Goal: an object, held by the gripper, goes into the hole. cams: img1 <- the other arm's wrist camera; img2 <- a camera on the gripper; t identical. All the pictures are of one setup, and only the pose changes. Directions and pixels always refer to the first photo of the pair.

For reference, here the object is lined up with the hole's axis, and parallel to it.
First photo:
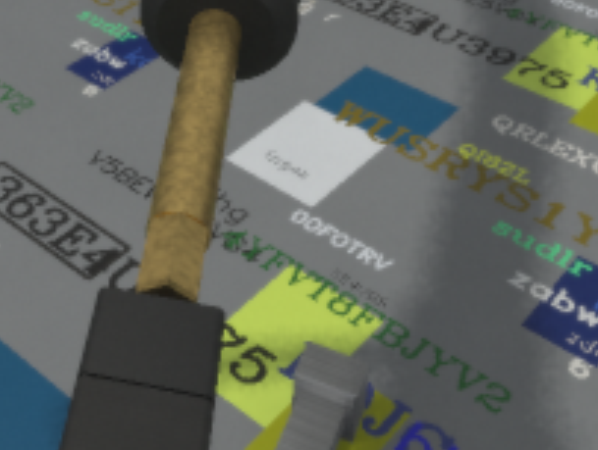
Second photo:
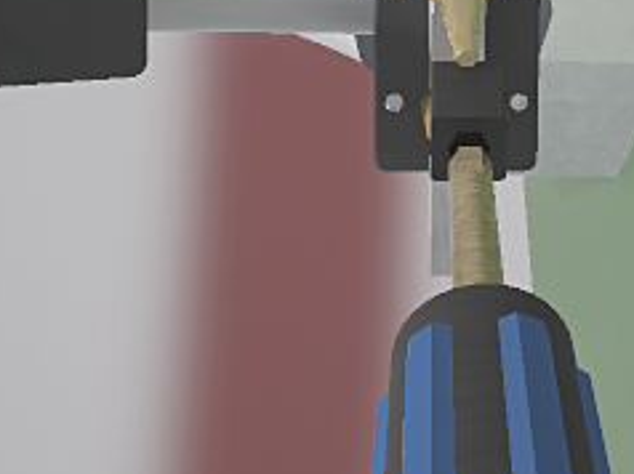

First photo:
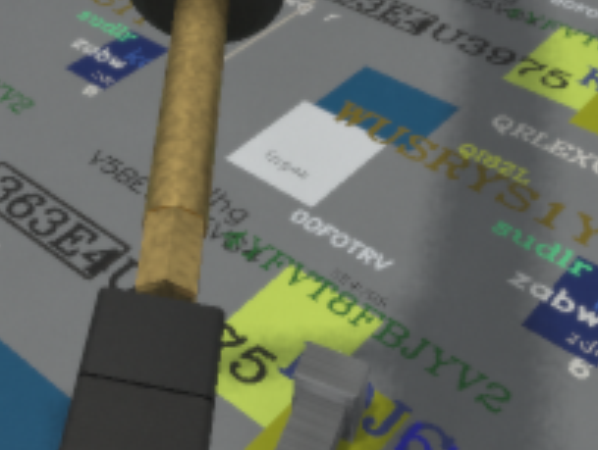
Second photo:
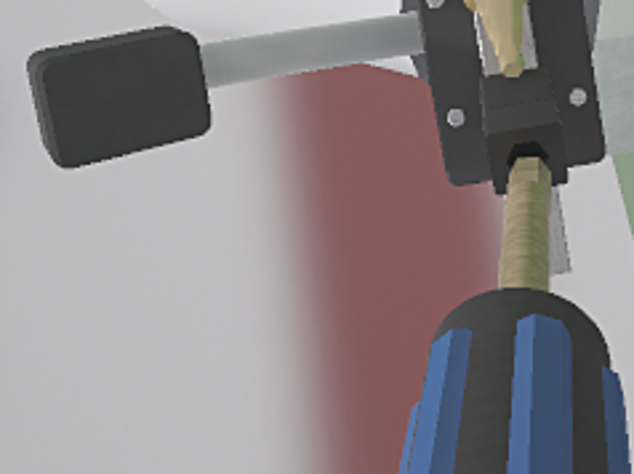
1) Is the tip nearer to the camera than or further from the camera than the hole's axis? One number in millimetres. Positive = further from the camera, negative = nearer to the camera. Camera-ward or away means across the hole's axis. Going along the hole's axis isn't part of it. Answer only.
0.0

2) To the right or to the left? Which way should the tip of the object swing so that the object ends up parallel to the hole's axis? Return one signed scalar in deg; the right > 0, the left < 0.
-3

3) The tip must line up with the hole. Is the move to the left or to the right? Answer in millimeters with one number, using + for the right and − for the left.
0.0

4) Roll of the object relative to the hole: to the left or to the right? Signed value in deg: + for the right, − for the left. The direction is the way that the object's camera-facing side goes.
-2

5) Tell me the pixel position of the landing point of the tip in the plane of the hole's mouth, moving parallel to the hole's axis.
(158, 344)

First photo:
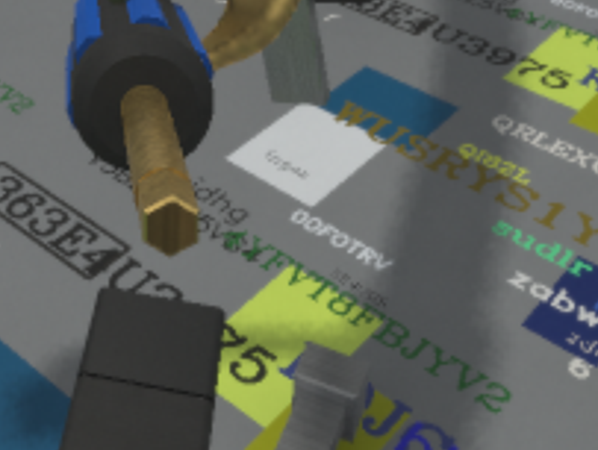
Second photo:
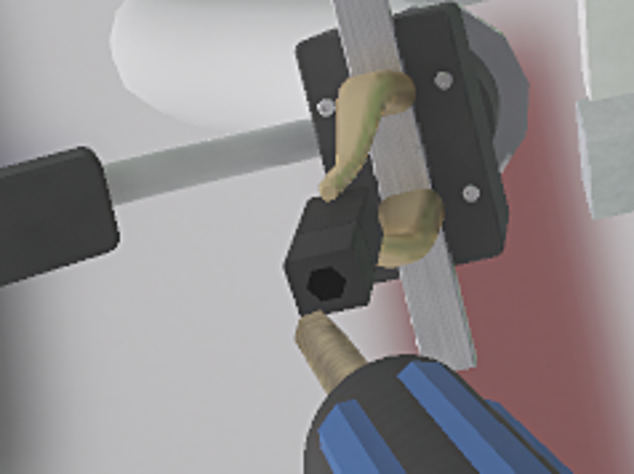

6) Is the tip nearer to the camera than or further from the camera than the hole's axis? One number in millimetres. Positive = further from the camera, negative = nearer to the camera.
0.9

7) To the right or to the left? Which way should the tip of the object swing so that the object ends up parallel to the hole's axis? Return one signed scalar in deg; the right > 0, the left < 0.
-9

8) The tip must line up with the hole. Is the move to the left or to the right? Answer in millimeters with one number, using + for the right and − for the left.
0.9

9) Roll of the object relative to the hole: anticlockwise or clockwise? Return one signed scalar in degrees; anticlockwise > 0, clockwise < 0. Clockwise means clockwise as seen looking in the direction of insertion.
-2

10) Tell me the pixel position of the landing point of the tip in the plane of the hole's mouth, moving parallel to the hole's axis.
(148, 347)

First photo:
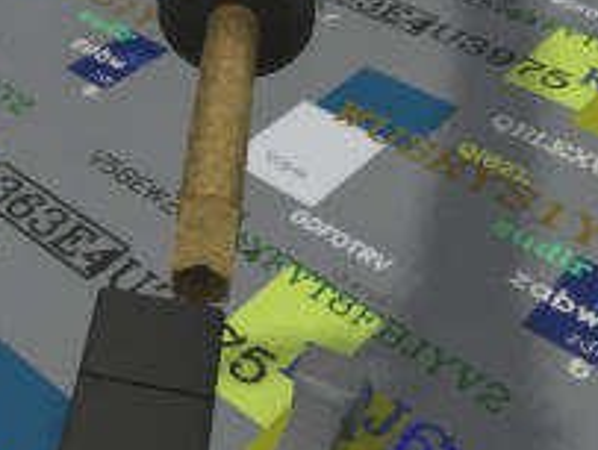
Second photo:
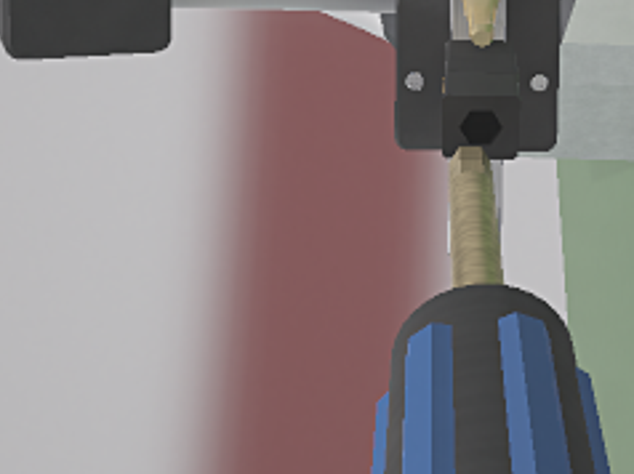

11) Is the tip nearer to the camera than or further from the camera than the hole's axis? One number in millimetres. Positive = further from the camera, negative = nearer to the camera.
-2.1

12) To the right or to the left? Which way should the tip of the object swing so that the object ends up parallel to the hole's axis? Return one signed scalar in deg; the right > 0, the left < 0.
-1

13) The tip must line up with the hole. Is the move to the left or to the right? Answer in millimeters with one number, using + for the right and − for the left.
-3.2

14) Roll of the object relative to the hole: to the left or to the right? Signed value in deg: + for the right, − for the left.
0

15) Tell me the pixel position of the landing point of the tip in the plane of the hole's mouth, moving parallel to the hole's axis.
(191, 337)
